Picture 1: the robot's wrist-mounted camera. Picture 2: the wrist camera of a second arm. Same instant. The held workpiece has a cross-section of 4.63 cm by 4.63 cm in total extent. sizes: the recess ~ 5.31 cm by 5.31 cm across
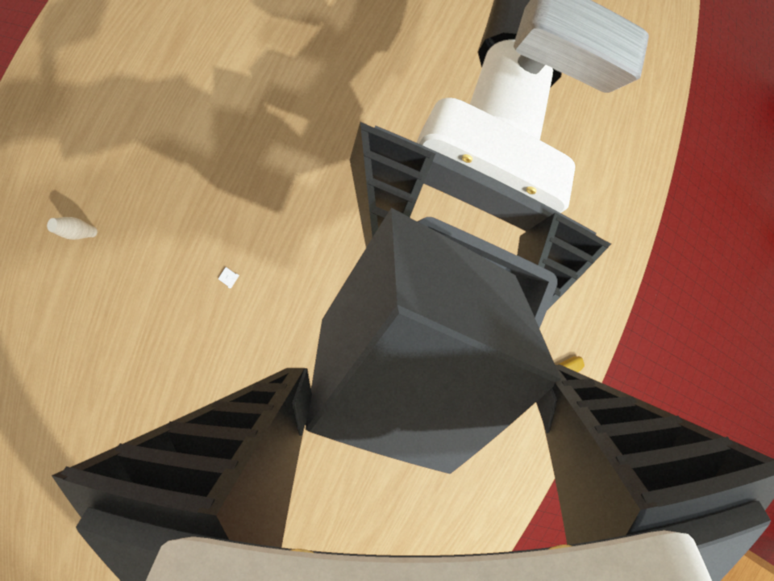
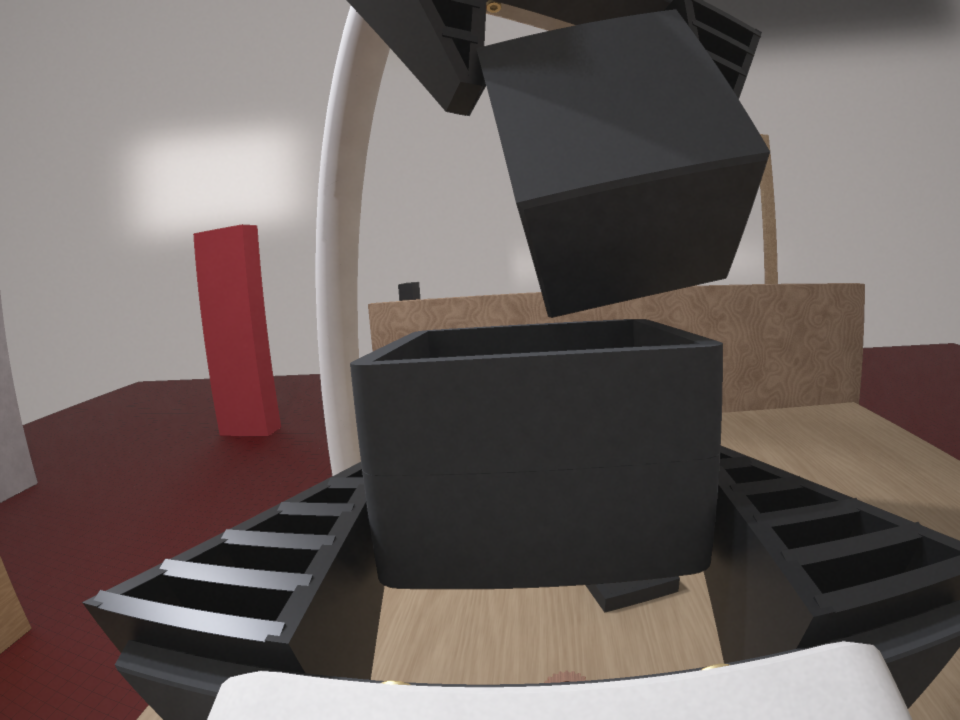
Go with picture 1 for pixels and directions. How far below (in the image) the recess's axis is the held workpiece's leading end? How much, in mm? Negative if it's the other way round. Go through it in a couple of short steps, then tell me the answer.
Leading end at (416, 296), recess at (465, 320)
Gap along the axis ≈ 16.6 mm
Pushed straight in, it lands at (409, 291)
Its miss has a component of 29.2 px toward the top of the picture
Scale that way ≈ 2.7 px/mm
Offset = 29.2 / 2.7 = 10.8 mm
Answer: -10.8
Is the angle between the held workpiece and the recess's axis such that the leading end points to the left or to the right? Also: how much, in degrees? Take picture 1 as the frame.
4° right
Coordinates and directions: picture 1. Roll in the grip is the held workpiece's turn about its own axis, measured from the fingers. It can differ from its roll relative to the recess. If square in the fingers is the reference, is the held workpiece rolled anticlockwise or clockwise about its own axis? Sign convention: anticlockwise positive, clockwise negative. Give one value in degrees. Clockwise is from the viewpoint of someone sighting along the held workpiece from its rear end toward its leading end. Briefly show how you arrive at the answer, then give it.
Across its leading end, its midline runs from (356, 267) to (470, 321)
Square in the fingers, that would run from (348, 299) to (483, 292)
So it's rolled about 33° clockwise
Answer: -33
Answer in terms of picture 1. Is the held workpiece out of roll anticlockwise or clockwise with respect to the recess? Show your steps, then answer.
Across its leading end, its midline runs from (356, 267) to (470, 321)
Matched to the recess, that would run from (353, 273) to (474, 317)
So it's rolled about 6° clockwise
Answer: clockwise
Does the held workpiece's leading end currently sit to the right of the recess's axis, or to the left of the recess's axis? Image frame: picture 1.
left
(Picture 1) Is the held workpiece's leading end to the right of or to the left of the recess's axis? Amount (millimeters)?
21.5 mm left
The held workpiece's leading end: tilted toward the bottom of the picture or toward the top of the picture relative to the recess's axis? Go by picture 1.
up
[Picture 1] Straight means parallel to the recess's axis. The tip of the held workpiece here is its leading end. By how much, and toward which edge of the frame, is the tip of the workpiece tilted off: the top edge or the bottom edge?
30° toward the top edge
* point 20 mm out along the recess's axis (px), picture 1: (482, 329)
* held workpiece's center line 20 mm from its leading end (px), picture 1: (421, 336)
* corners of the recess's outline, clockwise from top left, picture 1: (428, 226), (549, 281), (496, 405), (373, 360)
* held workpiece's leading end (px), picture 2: (646, 249)
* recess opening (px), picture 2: (533, 335)
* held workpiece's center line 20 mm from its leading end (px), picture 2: (618, 175)
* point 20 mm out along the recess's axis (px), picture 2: (527, 237)
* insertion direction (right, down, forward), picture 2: [0.06, 0.99, 0.14]
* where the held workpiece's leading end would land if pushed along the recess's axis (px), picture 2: (649, 330)
